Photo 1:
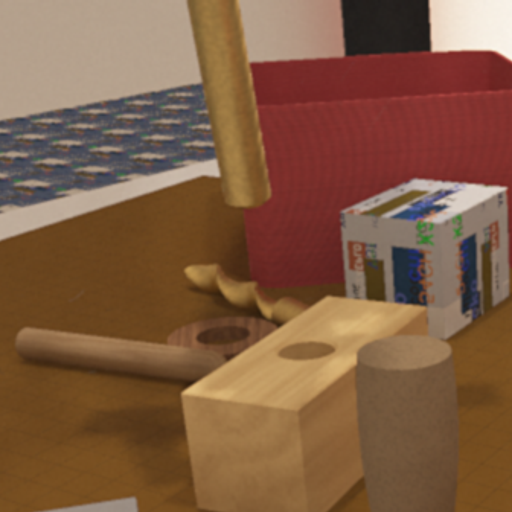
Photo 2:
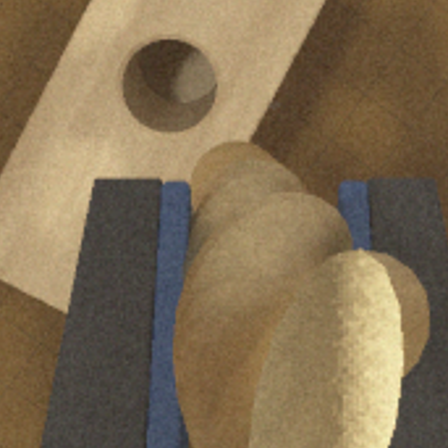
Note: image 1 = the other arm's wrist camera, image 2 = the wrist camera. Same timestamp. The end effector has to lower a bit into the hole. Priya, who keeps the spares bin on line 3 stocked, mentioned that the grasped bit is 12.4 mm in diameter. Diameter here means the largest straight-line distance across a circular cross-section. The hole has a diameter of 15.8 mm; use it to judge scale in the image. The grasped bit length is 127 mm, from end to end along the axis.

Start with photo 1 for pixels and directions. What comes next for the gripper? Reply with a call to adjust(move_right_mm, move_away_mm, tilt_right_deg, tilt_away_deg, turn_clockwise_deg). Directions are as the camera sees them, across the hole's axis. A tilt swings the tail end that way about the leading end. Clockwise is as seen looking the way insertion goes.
adjust(11.4, -8.0, 3, 9, 0)

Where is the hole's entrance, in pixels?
(306, 348)

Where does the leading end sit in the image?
(248, 201)

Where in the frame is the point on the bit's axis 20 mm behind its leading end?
(235, 129)

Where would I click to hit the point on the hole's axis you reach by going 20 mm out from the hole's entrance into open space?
(299, 279)

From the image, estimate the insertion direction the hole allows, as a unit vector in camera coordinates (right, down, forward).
[0.03, 0.90, 0.43]

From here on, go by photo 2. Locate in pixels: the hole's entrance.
(169, 87)

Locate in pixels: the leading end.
(235, 186)

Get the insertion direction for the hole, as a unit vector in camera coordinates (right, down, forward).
[0.00, -0.13, 0.99]

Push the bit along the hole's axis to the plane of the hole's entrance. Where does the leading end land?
(241, 130)

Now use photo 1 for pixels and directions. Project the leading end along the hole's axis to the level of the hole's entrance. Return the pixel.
(264, 342)

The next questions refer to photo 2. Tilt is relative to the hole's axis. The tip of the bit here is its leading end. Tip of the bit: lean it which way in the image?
Right

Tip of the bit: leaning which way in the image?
Left
